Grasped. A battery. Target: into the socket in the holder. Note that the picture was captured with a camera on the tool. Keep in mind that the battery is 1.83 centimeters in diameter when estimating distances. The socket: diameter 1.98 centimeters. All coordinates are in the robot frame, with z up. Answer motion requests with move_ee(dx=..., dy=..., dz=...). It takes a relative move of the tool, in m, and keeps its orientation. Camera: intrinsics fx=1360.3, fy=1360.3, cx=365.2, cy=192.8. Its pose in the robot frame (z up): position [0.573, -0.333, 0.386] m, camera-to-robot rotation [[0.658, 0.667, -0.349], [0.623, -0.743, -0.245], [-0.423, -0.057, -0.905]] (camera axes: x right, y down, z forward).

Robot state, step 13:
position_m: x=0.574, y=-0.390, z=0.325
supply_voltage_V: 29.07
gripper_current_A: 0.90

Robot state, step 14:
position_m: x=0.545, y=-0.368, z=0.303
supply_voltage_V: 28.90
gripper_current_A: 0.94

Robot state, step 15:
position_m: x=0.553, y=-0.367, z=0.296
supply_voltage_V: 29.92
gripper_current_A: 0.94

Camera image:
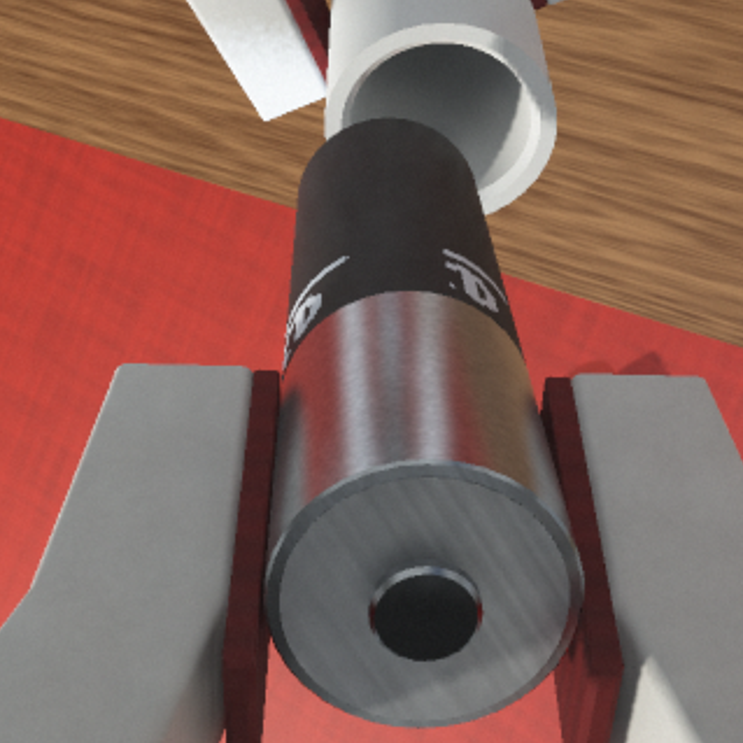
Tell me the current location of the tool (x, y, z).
x=0.553, y=-0.367, z=0.296

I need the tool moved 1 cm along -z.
move_ee(dx=0.000, dy=0.000, dz=-0.010)

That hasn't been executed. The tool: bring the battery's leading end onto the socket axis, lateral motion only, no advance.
move_ee(dx=0.003, dy=0.005, dz=-0.002)
